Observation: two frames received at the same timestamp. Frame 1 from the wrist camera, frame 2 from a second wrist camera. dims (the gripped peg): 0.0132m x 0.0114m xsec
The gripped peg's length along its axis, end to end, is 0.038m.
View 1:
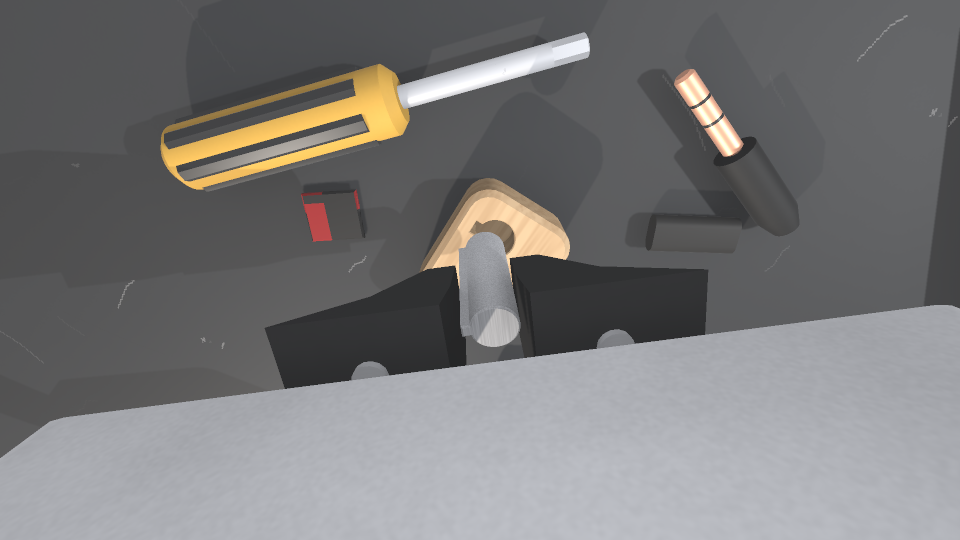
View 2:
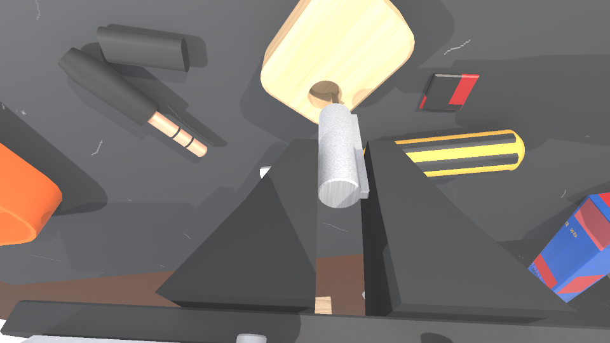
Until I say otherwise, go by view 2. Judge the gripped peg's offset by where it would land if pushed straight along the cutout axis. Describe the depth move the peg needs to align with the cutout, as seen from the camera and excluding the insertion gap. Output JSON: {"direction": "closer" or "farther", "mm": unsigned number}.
{"direction": "closer", "mm": 1.9}

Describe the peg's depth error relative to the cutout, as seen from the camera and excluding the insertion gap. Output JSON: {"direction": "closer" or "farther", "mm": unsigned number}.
{"direction": "farther", "mm": 1.9}

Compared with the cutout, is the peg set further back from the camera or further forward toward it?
Further back

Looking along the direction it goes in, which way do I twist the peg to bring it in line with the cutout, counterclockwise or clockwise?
Twist it 39° clockwise.

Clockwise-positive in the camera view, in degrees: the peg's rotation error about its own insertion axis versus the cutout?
-39°

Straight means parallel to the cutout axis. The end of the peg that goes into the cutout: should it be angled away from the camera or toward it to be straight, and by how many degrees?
Toward the camera, 6°

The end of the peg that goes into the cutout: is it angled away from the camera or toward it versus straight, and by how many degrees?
Away from the camera, 6°

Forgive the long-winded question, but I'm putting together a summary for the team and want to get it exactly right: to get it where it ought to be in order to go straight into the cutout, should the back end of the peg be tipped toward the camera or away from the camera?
Away

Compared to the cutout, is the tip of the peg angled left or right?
Right.

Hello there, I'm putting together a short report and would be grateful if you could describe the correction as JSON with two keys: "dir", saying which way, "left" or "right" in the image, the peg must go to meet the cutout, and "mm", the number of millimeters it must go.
{"dir": "left", "mm": 2.9}

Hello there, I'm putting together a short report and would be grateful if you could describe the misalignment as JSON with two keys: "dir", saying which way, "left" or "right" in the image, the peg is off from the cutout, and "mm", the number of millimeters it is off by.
{"dir": "right", "mm": 2.9}
